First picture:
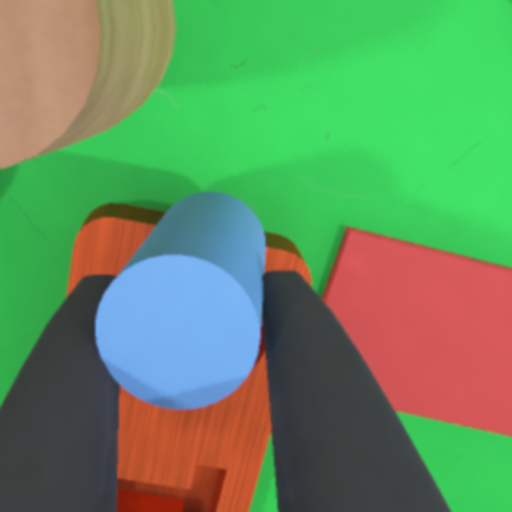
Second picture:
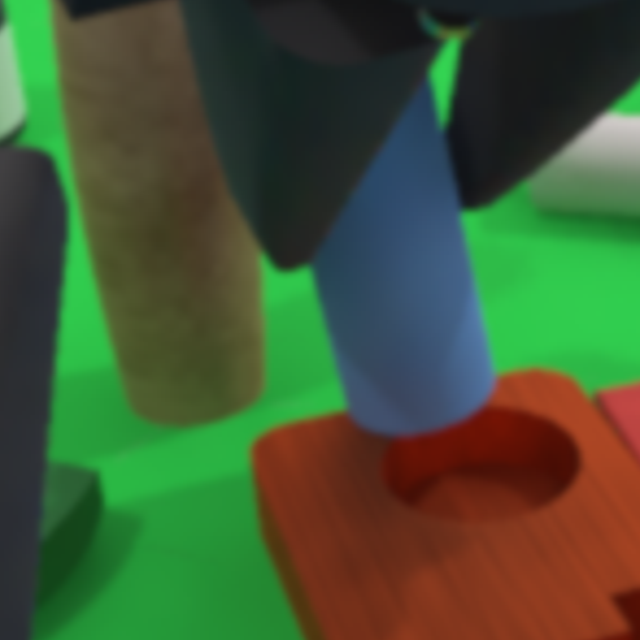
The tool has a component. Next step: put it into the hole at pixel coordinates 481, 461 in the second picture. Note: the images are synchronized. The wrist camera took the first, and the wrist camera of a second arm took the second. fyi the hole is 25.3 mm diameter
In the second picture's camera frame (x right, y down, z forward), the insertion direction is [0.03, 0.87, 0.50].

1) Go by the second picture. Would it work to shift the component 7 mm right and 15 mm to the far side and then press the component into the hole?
No. That move goes the wrong way. Tilt the component's rear end 8 degrees right, pivoting on its tip. Shift the component 7 mm right and 15 mm to the near side. Then push it straight in.
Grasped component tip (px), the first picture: (210, 246)
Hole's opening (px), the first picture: (205, 329)
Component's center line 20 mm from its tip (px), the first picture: (199, 276)
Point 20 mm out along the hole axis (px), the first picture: (208, 376)
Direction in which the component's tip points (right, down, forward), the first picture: [0.09, -0.34, 0.94]
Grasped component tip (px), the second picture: (420, 389)
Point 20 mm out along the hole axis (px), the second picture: (473, 326)
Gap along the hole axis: 1 mm
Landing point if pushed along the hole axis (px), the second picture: (421, 398)
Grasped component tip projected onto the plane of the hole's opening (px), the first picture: (210, 244)
